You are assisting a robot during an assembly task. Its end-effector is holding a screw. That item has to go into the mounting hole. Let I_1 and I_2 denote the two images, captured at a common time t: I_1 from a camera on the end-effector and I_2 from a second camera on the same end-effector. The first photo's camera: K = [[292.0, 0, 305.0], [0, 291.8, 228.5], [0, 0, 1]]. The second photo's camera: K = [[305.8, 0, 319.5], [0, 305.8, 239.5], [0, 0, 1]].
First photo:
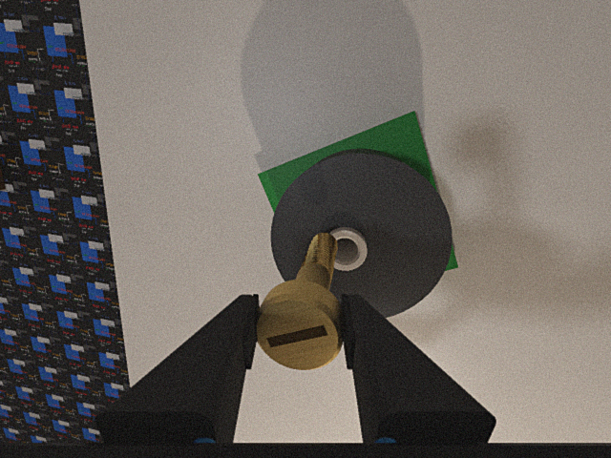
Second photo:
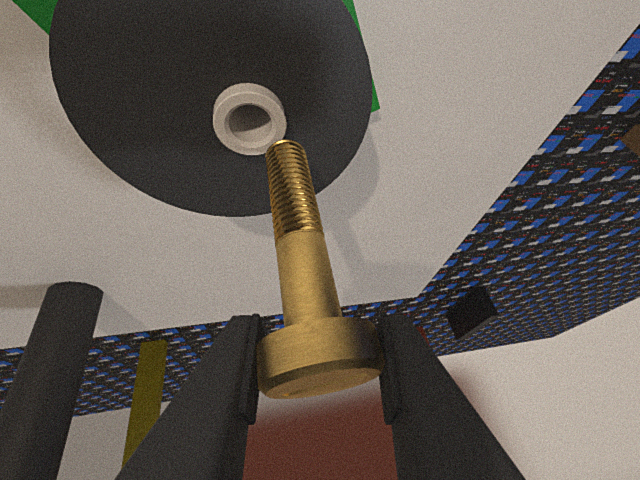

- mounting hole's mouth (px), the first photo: (344, 251)
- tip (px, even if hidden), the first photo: (324, 244)
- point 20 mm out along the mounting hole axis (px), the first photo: (343, 264)
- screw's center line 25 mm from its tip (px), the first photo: (319, 262)
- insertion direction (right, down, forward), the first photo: [0.17, -0.31, 0.93]
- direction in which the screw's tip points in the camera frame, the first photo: [0.17, -0.31, 0.93]
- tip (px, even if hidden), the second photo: (285, 155)
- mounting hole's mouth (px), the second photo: (250, 127)
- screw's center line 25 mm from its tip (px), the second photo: (293, 202)
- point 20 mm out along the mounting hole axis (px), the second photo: (253, 161)
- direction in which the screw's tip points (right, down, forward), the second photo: [-0.17, -0.81, 0.57]
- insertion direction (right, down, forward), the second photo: [-0.17, -0.81, 0.57]
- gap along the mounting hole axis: 10 mm
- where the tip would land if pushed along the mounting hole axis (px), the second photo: (283, 139)
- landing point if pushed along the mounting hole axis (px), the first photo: (326, 238)

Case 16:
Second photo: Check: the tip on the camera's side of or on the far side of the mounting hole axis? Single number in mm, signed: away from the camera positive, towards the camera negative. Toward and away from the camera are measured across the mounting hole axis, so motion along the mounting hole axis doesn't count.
7

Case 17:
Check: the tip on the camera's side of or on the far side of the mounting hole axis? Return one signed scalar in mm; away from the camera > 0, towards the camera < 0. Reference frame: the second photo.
7
